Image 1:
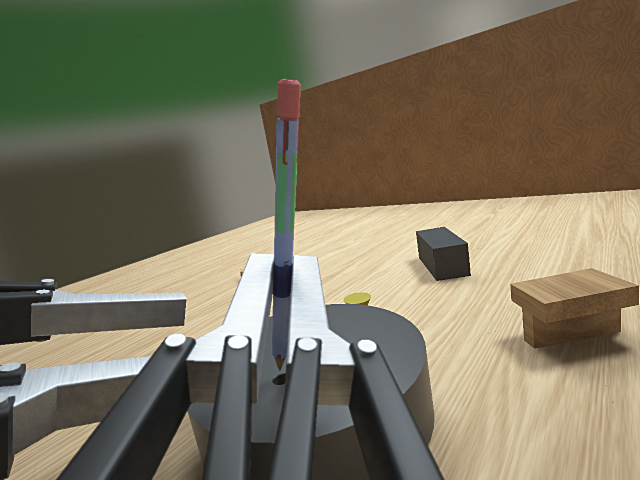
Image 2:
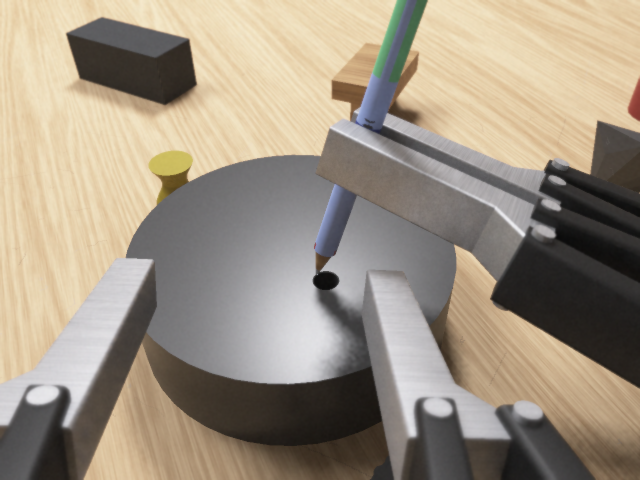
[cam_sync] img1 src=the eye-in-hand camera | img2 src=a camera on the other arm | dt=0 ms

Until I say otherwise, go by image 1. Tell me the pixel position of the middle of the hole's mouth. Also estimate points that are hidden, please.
(282, 378)
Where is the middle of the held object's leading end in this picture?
(279, 370)
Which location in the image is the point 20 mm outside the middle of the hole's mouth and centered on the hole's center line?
(272, 335)
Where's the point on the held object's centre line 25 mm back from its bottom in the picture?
(281, 322)
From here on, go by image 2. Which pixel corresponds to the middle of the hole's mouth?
(325, 280)
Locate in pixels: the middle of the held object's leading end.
(316, 274)
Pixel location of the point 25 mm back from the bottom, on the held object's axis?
(339, 208)
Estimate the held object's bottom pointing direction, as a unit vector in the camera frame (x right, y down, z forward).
[-0.27, 0.79, 0.54]
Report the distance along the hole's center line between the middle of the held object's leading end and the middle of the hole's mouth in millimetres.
2 mm
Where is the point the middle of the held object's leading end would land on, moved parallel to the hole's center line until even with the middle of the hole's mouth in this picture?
(316, 279)
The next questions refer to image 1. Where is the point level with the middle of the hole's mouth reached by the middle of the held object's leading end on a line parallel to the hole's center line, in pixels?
(280, 375)
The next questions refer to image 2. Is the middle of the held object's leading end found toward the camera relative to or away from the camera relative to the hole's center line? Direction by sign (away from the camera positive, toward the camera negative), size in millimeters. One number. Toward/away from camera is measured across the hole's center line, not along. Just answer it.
1
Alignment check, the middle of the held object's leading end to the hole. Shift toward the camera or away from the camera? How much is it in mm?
1 mm toward
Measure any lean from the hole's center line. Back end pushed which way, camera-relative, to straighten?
Toward the camera.
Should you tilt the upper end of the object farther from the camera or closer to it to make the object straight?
closer
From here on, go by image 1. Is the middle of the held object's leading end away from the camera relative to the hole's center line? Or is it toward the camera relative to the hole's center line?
Away
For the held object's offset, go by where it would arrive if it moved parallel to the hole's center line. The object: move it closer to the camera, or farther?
Closer
